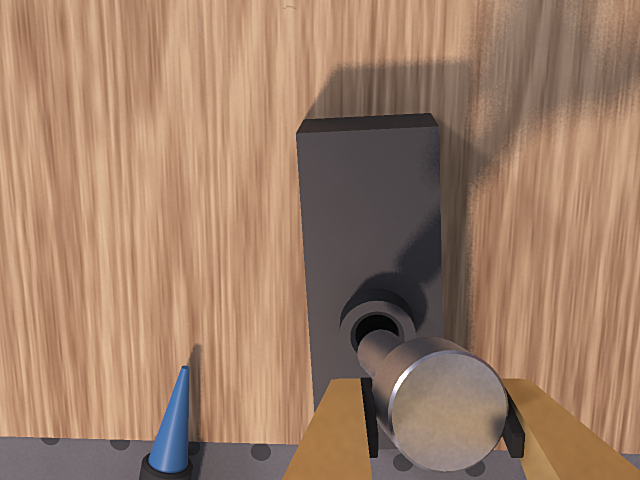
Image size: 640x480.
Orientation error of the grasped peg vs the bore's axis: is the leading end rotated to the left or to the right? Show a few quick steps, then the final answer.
Leading end at [379, 351]
50 mm back along its center line: [448, 411]
If it were straight, that would be at [383, 476]
The difference has a component of 67.0 px to the right
At about 6.24 px/mm, that's 67.0 / 6.24 = 10.7 mm
Its rear end leans asin(10.7 / 50) = 12° that way, so its leading end points to the left
So: left
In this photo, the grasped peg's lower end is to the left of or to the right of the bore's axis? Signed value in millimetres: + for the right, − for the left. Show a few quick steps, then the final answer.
Leading end at [379, 351], bore at [377, 337]
Gap along the axis ≈ 13.7 mm
Pushed straight in, it lands at [378, 328]
Its miss has a component of 1.3 px to the right
Scale that way ≈ 4.24 px/mm
Offset = 1.3 / 4.24 = 0.3 mm
So: 0.3
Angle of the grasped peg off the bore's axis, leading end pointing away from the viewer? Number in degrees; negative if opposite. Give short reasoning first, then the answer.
Leading end at [379, 351]
50 mm back along its center line: [448, 411]
If it were straight, that would be at [383, 476]
The difference has a component of 55.8 px toward the viewer
At about 5.56 px/mm, that's 55.8 / 5.56 = 10.0 mm
Its rear end leans asin(10.0 / 50) = 12° that way, so its leading end points away from the viewer
So: 12
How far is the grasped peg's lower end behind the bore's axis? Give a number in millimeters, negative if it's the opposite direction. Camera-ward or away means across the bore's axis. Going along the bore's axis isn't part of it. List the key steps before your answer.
Leading end at [379, 351], bore at [377, 337]
Gap along the axis ≈ 13.7 mm
Pushed straight in, it lands at [378, 328]
Its miss has a component of 8.6 px toward the viewer
Scale that way ≈ 3.94 px/mm
Offset = 8.6 / 3.94 = 2.2 mm
So: -2.2
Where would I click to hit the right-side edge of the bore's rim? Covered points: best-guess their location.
[399, 336]
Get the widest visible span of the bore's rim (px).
44 px
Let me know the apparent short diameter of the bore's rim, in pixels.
41 px
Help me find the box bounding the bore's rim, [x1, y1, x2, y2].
[355, 316, 399, 357]
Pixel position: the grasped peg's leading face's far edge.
[380, 369]
